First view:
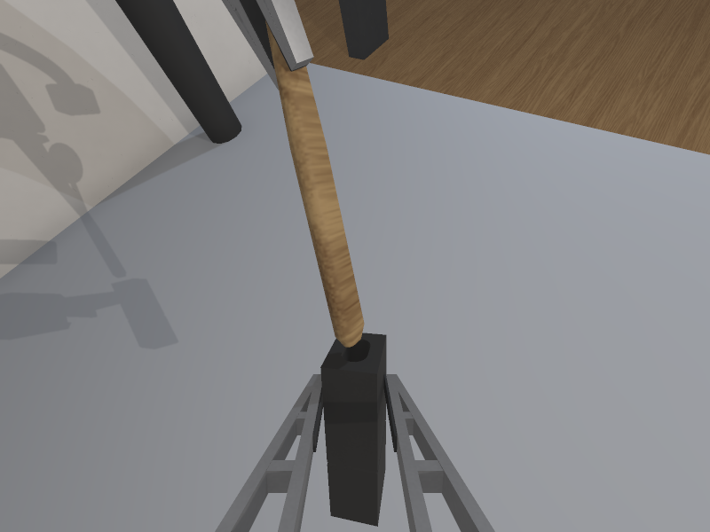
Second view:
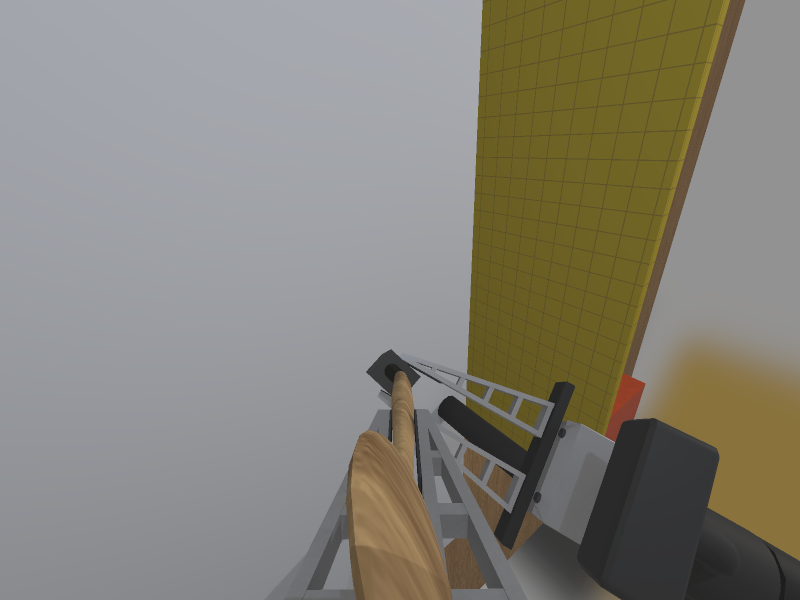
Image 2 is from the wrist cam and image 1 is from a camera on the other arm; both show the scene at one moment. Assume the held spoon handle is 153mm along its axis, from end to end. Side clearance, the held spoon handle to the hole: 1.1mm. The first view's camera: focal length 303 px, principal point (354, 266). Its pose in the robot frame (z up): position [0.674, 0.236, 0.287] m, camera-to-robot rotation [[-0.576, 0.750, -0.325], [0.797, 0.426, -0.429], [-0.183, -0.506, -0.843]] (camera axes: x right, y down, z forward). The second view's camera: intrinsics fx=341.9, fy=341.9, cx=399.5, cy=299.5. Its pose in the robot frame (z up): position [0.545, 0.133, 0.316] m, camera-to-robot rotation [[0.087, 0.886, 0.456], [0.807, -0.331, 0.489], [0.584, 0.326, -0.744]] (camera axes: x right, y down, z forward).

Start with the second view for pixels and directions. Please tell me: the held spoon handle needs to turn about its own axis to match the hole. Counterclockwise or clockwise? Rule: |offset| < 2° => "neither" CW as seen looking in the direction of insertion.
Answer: counterclockwise
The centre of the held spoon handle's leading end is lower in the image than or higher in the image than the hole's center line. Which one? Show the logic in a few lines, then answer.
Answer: Leading end at (402, 380), hole at (395, 374)
Gap along the axis ≈ 5.4 mm
Pushed straight in, it lands at (401, 380)
Its miss has a component of 5.6 px down in the image
Scale that way ≈ 1.94 px/mm
Offset = 5.6 / 1.94 = 2.9 mm
So: lower
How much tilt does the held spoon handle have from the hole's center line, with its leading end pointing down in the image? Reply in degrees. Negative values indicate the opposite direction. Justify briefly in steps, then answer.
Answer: Leading end at (402, 380)
50 mm back along its center line: (402, 401)
If it were straight, that would be at (421, 384)
The difference has a component of 17.3 px down in the image
At about 2.8 px/mm, that's 17.3 / 2.8 = 6.2 mm
Its back end leans asin(6.2 / 50) = 7° that way, so its leading end points up in the image
So: -7
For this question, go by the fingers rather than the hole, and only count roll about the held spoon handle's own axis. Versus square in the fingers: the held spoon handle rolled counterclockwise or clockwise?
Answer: counterclockwise
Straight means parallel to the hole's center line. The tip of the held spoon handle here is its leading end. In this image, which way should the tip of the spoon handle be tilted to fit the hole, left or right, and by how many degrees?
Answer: Left, 8 degrees
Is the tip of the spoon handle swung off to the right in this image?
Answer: Yes.
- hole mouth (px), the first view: (356, 349)
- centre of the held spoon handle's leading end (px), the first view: (352, 341)
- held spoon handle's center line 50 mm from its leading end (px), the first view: (314, 170)
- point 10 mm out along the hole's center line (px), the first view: (355, 321)
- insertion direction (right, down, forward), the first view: [0.02, 0.96, 0.29]
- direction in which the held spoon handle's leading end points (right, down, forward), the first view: [0.20, 0.95, 0.23]
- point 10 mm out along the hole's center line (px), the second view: (398, 374)
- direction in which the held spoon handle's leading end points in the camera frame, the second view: [0.01, 0.08, 1.00]
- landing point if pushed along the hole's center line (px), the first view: (353, 357)
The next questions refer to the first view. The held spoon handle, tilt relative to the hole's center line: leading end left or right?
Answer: right
